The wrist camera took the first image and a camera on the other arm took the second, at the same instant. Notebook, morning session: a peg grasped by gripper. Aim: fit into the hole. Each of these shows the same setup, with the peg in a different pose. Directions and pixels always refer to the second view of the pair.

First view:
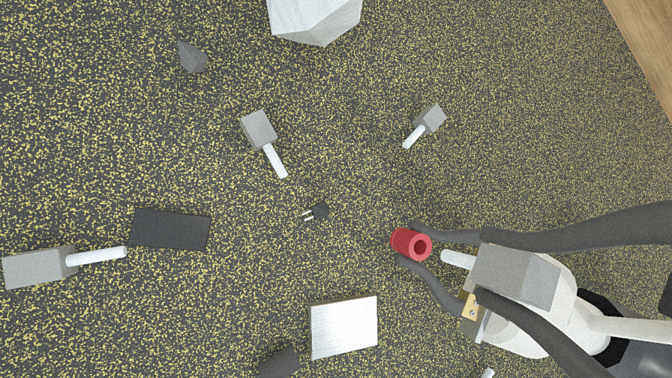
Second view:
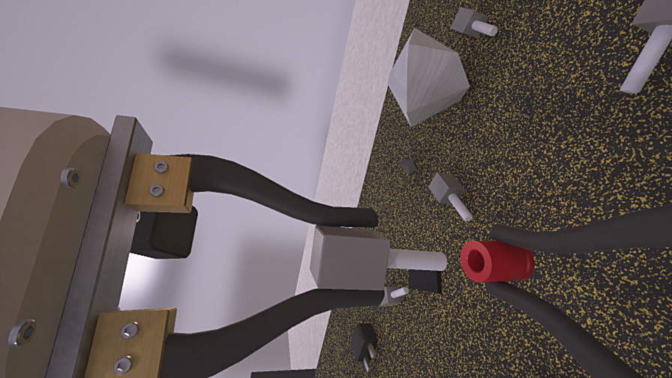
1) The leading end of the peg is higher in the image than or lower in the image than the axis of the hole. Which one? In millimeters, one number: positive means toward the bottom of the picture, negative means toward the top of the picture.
0
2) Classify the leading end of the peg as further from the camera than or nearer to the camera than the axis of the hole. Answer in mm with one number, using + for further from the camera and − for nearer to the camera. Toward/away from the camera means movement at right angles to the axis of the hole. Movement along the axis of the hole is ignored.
-3
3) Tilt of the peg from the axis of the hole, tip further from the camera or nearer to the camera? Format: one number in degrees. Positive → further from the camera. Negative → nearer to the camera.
0
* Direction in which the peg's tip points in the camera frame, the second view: [0.96, 0.12, 0.25]

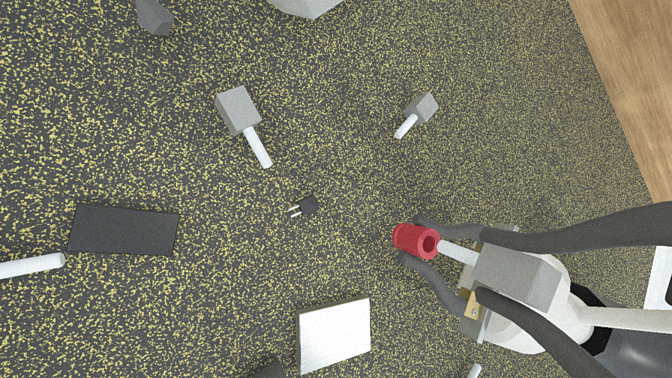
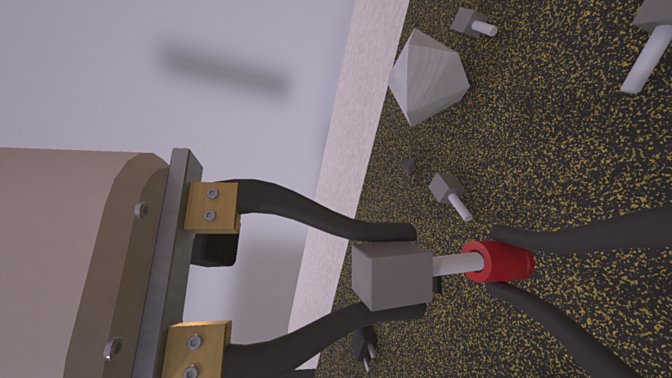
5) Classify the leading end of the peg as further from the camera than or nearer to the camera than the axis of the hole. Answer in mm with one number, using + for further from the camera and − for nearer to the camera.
-5
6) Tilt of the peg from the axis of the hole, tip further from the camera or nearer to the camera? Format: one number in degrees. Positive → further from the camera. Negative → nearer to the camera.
0
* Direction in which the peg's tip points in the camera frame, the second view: [0.96, -0.02, 0.29]

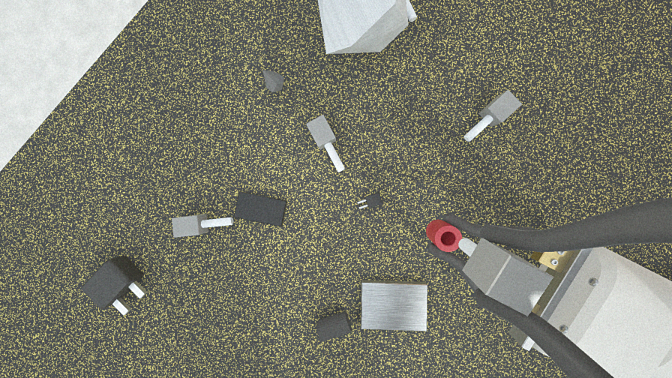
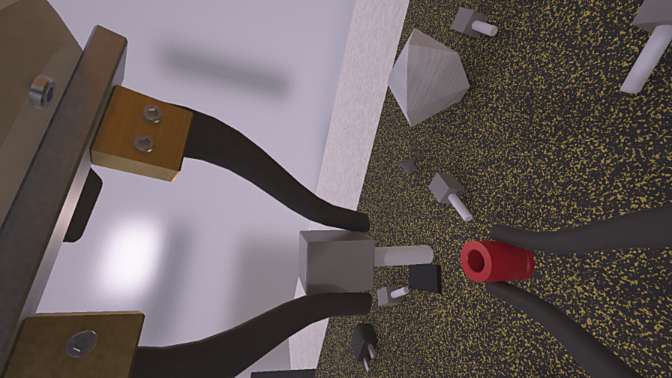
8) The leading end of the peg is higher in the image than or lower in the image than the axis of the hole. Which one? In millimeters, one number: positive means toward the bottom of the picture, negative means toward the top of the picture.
-3
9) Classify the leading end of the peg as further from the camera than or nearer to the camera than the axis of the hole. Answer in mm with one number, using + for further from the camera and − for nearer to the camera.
-1
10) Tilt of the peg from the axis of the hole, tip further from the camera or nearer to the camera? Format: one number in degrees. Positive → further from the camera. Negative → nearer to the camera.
0
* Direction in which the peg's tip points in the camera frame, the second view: [0.96, 0.03, 0.28]

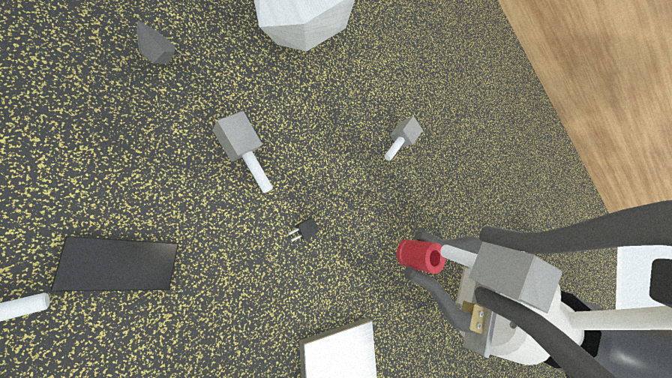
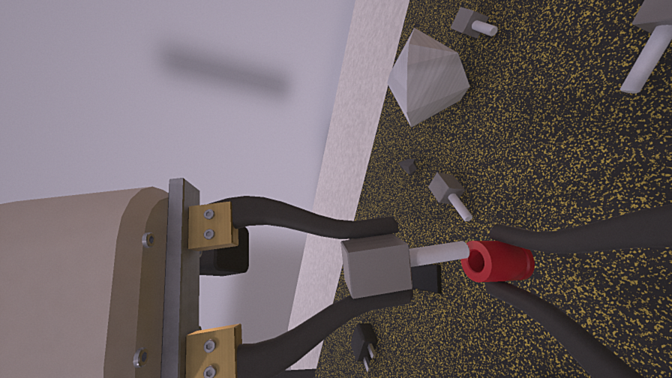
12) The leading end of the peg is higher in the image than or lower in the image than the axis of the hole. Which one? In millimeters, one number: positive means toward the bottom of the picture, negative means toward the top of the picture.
-5
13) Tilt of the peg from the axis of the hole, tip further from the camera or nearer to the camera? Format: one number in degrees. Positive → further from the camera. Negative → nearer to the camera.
-11
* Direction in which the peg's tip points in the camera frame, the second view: [0.99, -0.12, 0.12]
